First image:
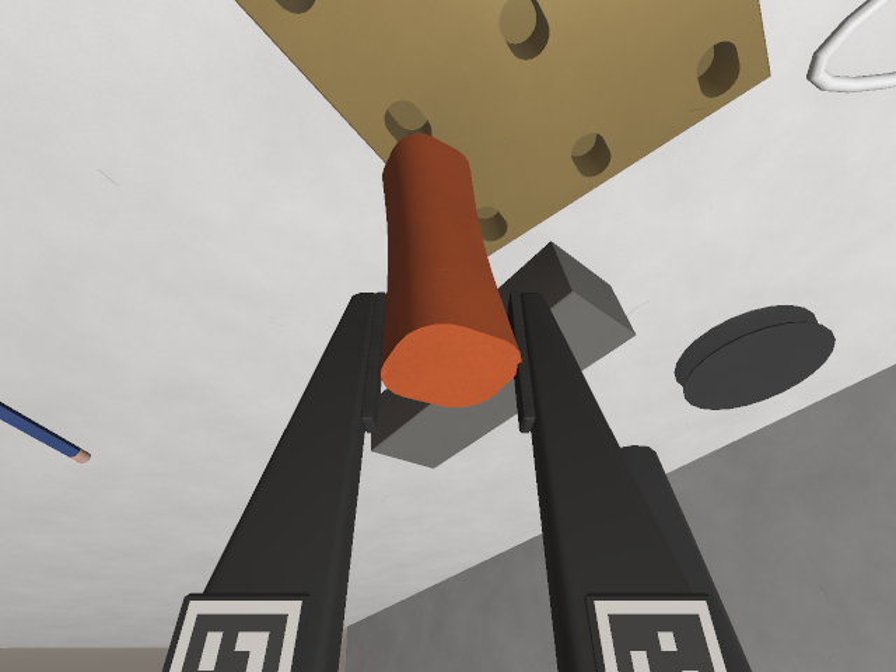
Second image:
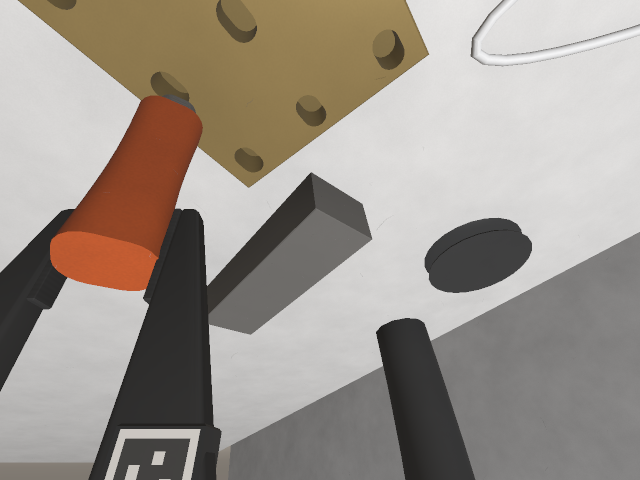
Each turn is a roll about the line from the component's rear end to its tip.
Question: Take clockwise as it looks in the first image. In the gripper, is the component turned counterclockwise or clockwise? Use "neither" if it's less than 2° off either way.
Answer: clockwise
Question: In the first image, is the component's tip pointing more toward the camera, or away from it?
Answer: away
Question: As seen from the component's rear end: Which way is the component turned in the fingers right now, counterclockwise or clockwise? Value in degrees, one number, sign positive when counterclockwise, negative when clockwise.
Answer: -30.1
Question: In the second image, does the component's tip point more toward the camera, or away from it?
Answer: away
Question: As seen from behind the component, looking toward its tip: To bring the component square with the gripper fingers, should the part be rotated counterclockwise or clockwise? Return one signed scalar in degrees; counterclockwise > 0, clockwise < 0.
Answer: 30.1
